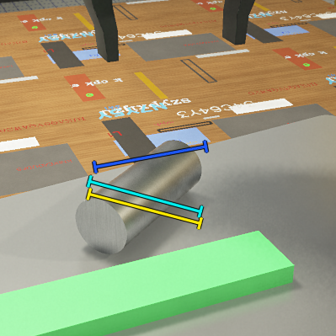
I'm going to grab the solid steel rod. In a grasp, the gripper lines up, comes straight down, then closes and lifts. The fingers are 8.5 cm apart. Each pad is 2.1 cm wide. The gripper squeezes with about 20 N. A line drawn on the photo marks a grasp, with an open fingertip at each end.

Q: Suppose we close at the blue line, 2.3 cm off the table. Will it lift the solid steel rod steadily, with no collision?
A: No.
